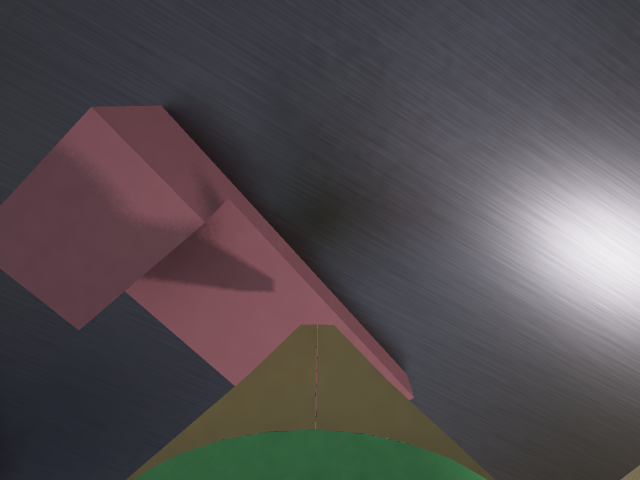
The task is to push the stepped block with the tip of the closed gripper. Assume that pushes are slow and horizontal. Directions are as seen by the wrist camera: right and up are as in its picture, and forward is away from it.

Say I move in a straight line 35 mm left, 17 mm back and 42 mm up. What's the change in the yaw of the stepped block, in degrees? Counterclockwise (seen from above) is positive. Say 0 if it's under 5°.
10

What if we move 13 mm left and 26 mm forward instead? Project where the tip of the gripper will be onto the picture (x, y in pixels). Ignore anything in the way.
(284, 312)

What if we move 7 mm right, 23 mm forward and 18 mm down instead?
(337, 360)

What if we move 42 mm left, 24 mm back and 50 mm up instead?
(147, 154)

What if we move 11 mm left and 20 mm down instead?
(282, 393)
